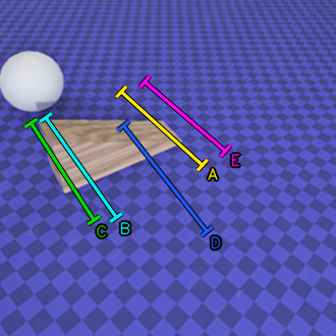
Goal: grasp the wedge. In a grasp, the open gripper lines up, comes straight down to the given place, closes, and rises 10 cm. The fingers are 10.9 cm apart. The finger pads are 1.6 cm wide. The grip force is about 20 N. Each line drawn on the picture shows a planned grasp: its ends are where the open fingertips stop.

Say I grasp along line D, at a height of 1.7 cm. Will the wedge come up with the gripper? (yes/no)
no
